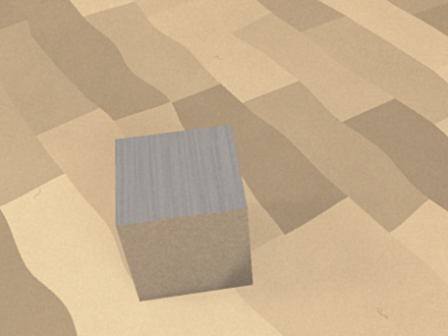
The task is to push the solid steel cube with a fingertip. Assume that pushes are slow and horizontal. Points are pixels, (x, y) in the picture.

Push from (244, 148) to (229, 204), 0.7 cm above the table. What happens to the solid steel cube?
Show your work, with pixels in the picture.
In the picture, it goes mostly down.
The center of mass is at (185, 213). Projected to the push's height, it's at (189, 237).
The push's line passes right of the center of mass.
Pushing down, right of the center of mass, turns it clockwise.
Answer: It slides, and turns clockwise by about 10° (seen from above).
